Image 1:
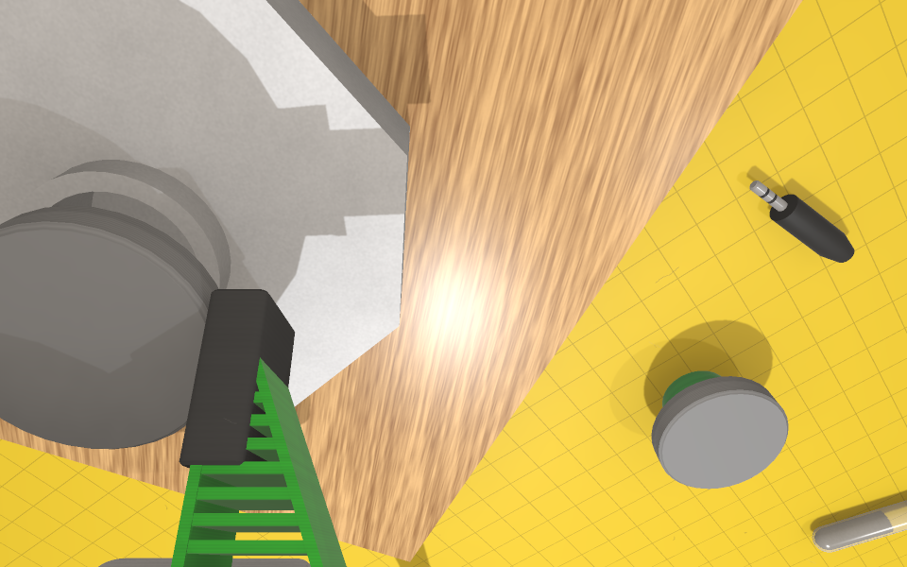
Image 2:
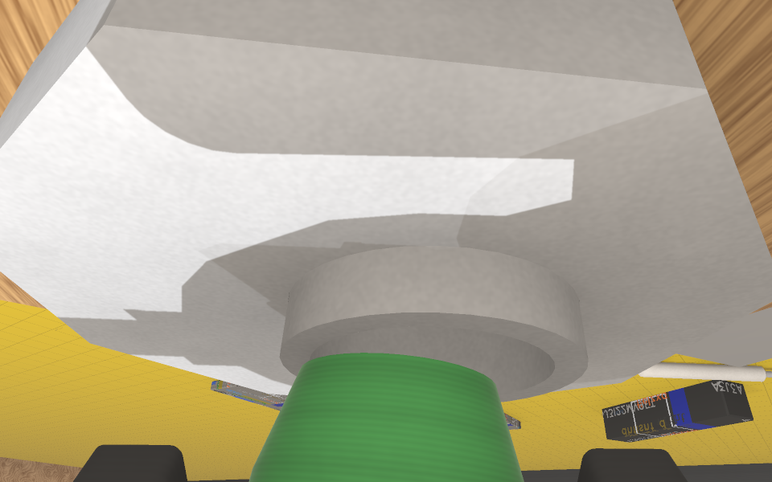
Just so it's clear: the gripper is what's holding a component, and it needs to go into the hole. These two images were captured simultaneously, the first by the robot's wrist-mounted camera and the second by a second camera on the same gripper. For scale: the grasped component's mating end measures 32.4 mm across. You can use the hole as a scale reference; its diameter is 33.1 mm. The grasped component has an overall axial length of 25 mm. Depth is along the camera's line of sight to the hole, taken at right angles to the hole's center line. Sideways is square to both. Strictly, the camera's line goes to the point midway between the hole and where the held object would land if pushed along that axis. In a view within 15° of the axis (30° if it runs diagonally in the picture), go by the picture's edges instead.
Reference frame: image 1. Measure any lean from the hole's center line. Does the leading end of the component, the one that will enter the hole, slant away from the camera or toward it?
away
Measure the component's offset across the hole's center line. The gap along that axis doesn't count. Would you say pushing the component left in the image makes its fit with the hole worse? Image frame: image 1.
No
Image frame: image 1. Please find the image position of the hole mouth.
(118, 267)
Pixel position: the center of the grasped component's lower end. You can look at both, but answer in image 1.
(137, 283)
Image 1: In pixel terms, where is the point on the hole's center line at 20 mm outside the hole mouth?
(67, 316)
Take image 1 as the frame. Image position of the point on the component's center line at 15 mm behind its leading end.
(106, 319)
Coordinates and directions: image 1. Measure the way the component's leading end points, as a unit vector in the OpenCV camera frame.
[-0.09, -0.45, 0.89]
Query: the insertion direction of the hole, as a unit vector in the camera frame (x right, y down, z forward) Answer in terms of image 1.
[-0.04, -0.46, 0.88]
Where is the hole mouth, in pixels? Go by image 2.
(429, 370)
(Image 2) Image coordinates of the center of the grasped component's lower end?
(397, 383)
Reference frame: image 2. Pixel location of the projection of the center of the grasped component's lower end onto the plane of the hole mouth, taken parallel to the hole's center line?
(397, 363)
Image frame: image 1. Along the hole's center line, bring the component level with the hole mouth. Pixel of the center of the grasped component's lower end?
(142, 277)
